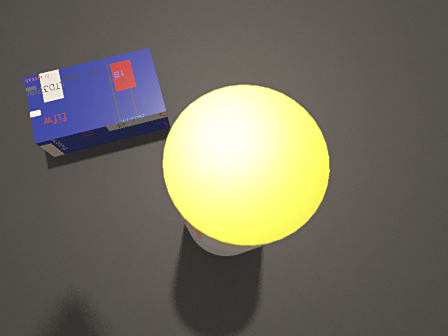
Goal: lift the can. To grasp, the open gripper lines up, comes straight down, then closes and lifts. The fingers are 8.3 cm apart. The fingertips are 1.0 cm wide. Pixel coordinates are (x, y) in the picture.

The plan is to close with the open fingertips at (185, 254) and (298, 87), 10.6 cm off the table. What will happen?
It's held firmly, and lifts cleanly.
